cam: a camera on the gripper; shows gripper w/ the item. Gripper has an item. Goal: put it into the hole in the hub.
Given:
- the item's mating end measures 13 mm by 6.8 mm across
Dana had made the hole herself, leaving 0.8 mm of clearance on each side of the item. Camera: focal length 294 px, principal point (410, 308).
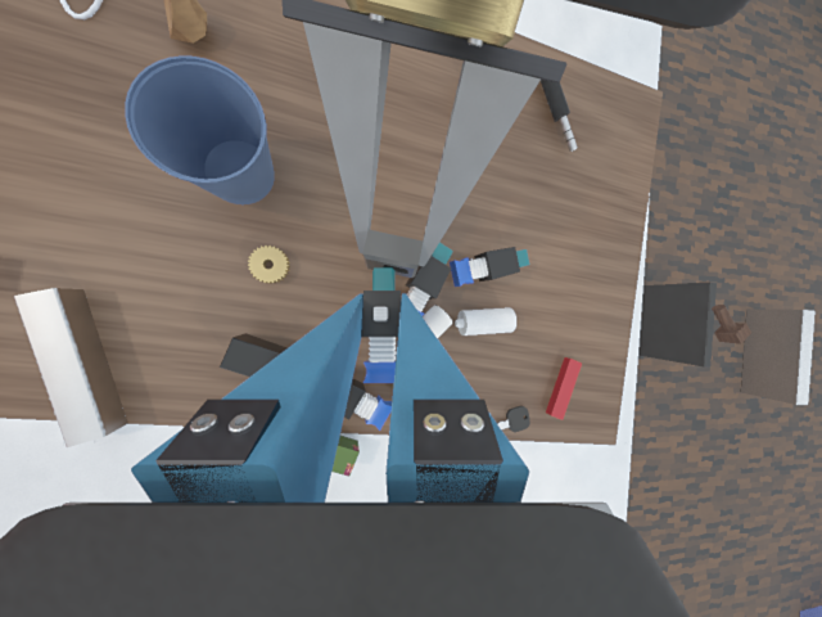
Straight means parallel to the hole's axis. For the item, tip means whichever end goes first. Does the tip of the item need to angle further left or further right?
Further right
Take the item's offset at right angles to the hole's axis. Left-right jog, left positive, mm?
-6.6 mm
